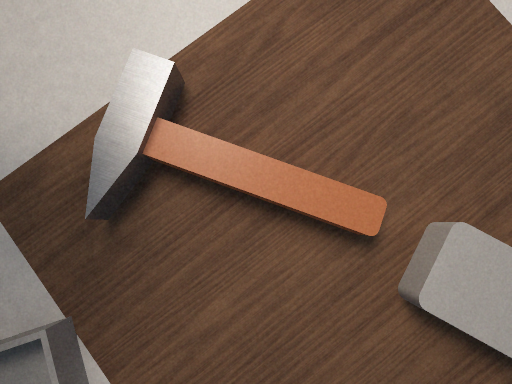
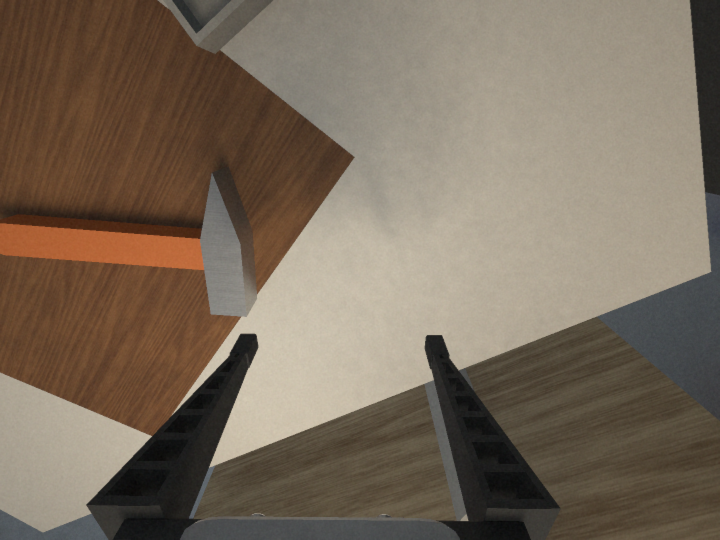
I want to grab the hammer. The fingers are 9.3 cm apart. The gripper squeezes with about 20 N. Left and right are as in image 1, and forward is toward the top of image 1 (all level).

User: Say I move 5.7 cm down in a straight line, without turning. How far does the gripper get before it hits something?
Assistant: All the way
